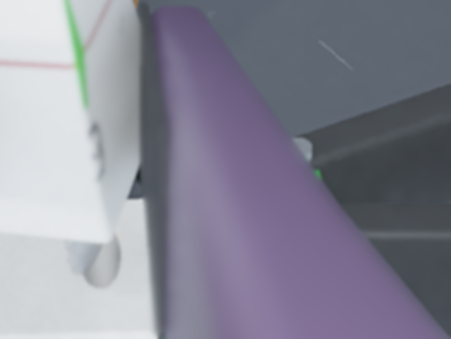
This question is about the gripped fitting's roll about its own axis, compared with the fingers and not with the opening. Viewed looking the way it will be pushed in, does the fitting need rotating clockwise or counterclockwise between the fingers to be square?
counterclockwise

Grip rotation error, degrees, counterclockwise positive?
-16°

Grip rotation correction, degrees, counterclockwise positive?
+16°

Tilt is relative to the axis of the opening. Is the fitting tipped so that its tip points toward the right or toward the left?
Its tip points toward the right.

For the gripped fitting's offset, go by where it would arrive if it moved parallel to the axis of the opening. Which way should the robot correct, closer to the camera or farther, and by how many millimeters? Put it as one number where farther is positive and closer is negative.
+0.7 mm

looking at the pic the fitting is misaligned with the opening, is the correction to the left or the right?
to the right

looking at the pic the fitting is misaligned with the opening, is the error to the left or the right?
to the left

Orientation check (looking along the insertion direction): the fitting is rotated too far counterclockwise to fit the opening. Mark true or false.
False

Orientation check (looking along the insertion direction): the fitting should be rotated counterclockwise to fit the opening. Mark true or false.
True

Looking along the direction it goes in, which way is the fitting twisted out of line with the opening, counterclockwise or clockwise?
It's twisted 15° clockwise out of line.
